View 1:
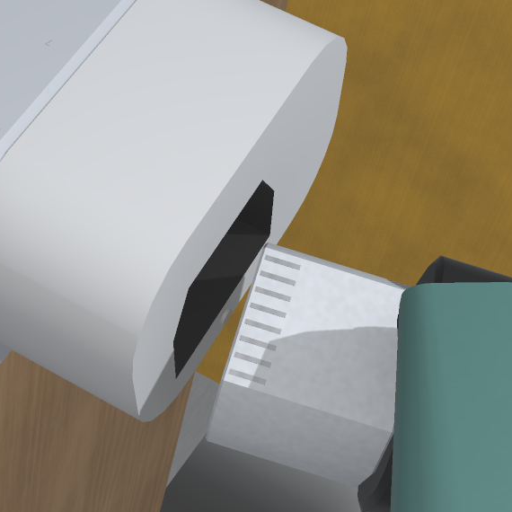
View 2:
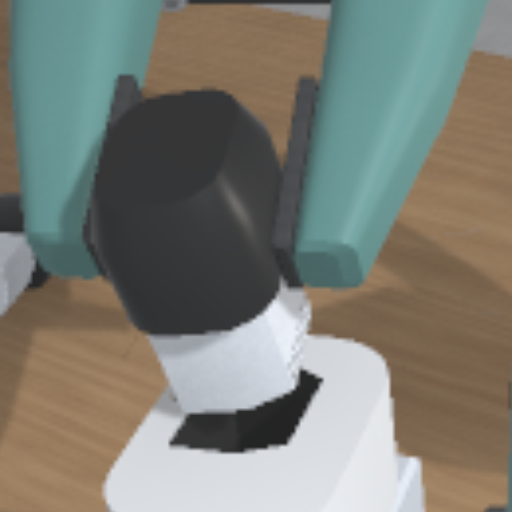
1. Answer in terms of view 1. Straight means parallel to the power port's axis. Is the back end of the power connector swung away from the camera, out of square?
Yes

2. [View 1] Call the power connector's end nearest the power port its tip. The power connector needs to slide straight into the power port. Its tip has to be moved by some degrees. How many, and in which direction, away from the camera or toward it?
11 degrees, away from the camera.

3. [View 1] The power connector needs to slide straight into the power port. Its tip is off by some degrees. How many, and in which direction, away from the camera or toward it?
11 degrees, toward the camera.

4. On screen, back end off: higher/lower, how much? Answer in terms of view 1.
Higher, 10°

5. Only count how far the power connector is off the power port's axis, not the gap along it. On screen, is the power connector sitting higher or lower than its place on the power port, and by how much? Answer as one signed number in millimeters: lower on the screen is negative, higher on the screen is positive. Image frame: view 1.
-5.1 mm

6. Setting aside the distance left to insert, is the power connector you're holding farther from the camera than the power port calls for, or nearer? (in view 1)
Nearer

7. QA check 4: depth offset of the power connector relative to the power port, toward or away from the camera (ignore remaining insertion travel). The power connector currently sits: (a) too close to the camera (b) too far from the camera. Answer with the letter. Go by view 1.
a

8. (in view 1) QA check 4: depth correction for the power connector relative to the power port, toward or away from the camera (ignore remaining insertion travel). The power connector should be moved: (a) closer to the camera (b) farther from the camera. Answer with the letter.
b
